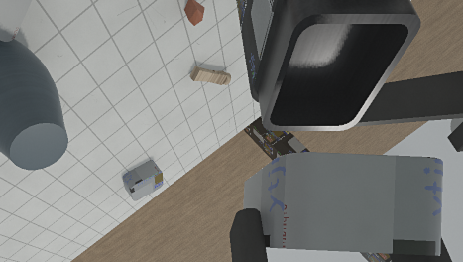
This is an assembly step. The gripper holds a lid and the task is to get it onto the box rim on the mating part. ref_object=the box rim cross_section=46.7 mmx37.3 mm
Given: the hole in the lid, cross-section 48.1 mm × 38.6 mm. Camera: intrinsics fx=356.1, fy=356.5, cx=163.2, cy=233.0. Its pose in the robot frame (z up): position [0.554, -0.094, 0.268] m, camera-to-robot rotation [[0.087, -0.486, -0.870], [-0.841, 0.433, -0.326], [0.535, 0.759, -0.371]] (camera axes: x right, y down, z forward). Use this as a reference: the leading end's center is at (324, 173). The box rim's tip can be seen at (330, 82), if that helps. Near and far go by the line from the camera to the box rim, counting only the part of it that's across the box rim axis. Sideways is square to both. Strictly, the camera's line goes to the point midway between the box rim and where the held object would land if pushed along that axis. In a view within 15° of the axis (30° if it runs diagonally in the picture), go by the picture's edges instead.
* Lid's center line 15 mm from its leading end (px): (322, 222)
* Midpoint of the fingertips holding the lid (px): (323, 218)
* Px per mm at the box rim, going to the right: 3.4
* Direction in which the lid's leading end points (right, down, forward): [0.05, -1.00, 0.02]
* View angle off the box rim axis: 45°
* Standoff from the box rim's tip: 36 mm
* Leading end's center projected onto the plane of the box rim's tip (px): (303, 91)
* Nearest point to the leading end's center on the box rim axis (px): (355, 166)
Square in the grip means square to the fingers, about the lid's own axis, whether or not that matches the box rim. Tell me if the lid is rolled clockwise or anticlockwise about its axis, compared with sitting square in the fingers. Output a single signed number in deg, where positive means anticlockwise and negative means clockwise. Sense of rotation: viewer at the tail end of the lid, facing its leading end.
1
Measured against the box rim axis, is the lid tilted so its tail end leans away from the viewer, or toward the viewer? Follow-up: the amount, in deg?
Away, 21°
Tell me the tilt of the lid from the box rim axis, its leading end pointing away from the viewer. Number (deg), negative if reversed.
-21
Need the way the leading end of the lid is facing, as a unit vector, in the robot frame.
[0.47, -0.48, -0.74]
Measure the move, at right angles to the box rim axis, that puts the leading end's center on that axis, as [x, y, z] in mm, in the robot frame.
[4.5, -6.1, 4.1]
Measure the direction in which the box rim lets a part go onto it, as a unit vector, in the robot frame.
[0.04, -0.53, -0.84]
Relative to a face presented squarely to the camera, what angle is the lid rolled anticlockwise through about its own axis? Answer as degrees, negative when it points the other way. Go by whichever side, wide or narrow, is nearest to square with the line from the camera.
-23
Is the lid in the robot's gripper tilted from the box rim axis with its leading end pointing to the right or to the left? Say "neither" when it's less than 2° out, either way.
Right
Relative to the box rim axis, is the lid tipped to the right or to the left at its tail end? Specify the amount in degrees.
Left, 15°
